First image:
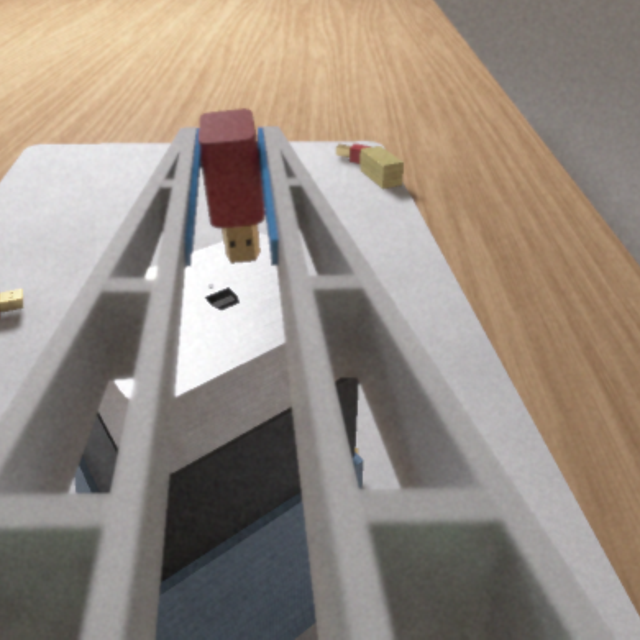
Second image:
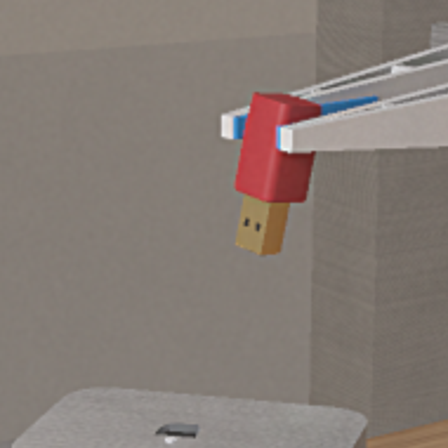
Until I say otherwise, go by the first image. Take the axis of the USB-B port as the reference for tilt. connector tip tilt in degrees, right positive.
6
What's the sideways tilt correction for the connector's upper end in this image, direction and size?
Right, 6°
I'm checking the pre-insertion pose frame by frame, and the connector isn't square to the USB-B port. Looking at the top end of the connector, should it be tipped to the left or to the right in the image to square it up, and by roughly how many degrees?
To the right, about 6°
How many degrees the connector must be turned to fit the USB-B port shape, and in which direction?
32° counterclockwise
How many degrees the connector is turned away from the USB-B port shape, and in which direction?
32° clockwise
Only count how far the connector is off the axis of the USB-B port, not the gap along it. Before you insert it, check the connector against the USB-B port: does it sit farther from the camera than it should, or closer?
Closer
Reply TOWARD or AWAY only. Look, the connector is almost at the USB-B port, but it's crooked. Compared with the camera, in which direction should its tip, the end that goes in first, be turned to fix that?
TOWARD
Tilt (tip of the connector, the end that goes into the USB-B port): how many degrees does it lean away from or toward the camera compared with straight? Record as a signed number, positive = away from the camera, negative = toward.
8°
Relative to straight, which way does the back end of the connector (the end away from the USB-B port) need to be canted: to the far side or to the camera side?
Far side
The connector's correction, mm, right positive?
-5 mm
